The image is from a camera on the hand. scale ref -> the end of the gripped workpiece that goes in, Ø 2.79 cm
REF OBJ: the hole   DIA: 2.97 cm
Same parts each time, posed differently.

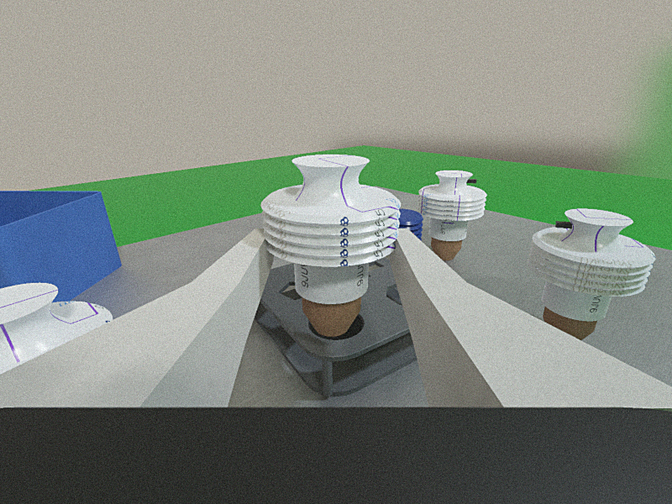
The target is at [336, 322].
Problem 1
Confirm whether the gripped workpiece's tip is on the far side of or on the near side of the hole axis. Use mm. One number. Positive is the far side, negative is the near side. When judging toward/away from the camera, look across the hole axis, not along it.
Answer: -23.3
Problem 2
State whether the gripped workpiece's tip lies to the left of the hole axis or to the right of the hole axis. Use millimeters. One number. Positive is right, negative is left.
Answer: -2.4
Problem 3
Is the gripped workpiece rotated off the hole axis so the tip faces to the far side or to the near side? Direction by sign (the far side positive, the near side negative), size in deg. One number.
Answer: 0

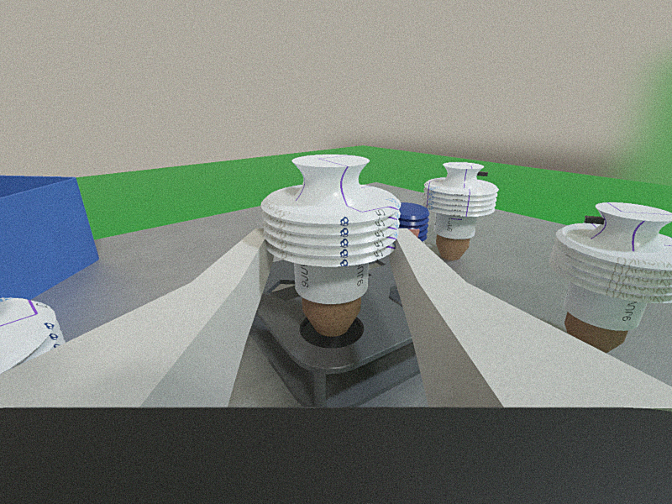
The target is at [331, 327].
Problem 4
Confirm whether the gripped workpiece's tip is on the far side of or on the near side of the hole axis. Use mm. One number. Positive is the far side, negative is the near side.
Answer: 0.0
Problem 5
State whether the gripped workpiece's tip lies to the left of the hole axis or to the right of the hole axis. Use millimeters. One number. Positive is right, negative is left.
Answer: 0.0
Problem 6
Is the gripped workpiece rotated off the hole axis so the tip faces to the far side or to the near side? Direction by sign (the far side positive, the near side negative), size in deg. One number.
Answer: 0
